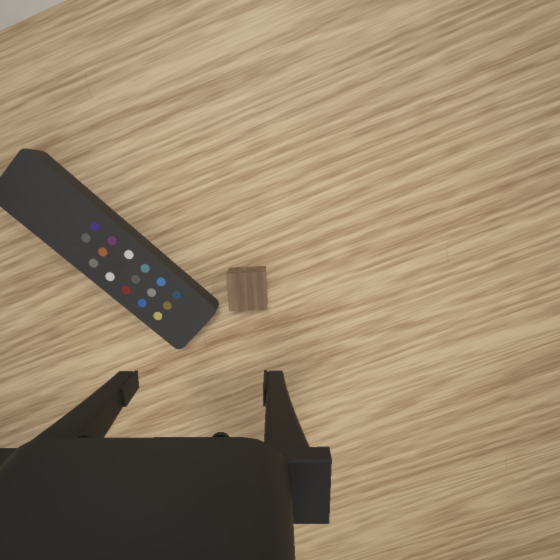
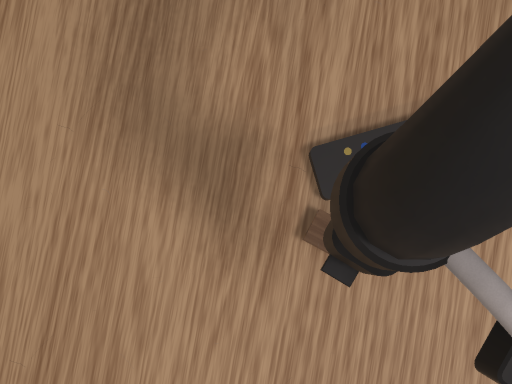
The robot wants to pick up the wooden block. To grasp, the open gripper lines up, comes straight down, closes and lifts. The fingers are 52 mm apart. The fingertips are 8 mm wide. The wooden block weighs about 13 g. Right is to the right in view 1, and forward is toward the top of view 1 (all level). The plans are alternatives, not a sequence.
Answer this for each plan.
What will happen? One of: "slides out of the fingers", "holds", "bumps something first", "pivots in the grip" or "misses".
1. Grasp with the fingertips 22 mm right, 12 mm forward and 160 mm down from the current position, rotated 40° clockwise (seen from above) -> slides out of the fingers
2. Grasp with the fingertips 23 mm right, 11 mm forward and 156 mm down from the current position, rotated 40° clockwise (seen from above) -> slides out of the fingers
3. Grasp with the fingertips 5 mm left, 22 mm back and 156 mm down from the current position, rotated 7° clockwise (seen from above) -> bumps something first
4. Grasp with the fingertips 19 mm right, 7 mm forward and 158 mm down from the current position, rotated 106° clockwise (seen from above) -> bumps something first
